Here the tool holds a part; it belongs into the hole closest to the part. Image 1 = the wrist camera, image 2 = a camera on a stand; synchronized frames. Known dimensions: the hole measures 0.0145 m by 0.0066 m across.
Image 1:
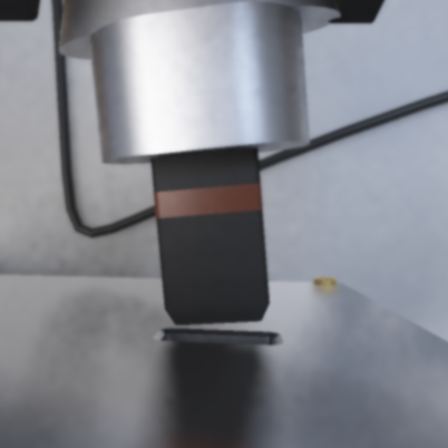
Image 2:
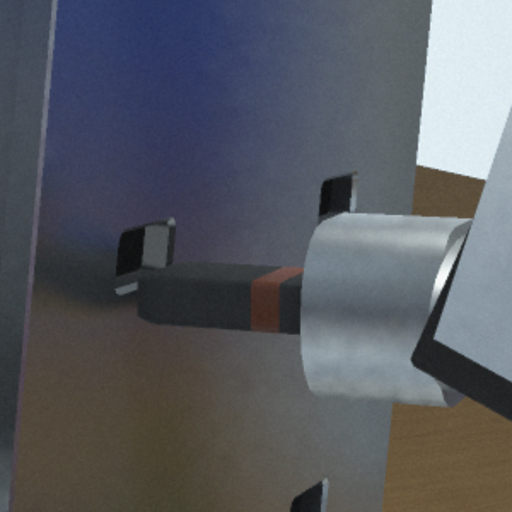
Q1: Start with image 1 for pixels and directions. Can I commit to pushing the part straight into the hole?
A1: No. Swing the part's rear end 5 degrees to the right and 5 degrees away from the viewer, pivoting on its tip. Shift the part 4.1 mm toward the viewer. Then push it straight in.
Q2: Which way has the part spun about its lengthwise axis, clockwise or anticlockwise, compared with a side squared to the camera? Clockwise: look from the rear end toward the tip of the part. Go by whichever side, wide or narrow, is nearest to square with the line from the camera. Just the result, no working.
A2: clockwise
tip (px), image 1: (219, 318)
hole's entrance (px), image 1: (218, 335)
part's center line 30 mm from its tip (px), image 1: (199, 92)
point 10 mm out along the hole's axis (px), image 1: (219, 256)
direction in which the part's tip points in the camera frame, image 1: [0.09, 0.99, 0.08]
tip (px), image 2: (154, 291)
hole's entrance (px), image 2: (146, 255)
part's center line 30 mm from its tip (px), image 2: (401, 306)
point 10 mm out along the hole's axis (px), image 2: (222, 269)
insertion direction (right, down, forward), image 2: [-0.88, -0.11, 0.46]
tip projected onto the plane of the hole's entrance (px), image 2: (143, 288)
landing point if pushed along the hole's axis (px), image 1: (218, 329)
